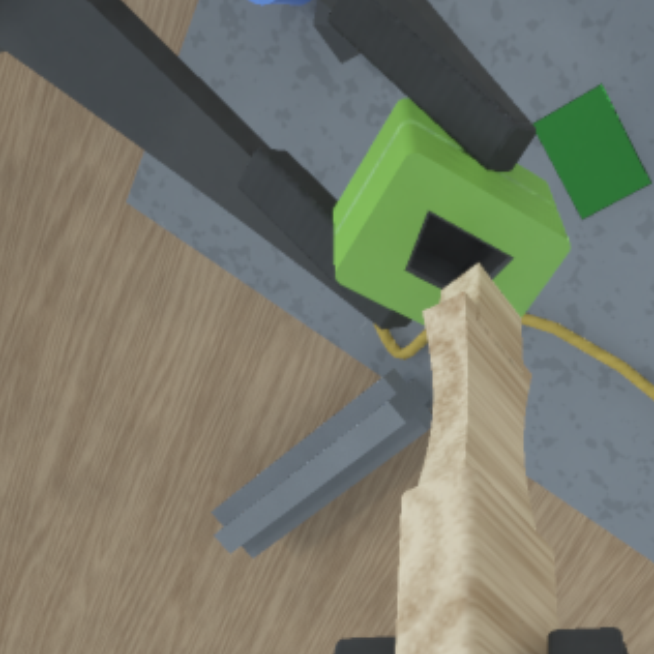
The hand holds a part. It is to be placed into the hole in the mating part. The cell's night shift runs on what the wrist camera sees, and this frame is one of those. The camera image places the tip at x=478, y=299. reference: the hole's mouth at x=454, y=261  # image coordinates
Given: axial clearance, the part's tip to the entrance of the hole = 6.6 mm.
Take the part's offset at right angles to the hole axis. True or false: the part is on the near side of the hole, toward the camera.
False

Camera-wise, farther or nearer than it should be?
Farther

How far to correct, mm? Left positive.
2.5 mm

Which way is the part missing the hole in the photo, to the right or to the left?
It's missing it to the right.

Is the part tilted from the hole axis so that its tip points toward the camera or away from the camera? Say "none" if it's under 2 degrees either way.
Toward

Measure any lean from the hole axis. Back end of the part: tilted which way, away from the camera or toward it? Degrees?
Away from the camera, 8.7°

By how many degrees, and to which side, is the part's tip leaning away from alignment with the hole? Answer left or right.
7.4 degrees, right

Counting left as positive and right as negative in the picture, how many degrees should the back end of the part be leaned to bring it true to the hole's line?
-7.4°

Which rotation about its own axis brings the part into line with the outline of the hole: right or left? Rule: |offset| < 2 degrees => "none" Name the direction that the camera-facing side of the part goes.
Left

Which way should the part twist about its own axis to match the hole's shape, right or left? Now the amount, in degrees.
24.8 degrees left
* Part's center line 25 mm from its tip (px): x=479, y=413
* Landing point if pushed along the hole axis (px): x=474, y=279
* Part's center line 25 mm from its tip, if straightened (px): x=498, y=389
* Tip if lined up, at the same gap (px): x=458, y=281
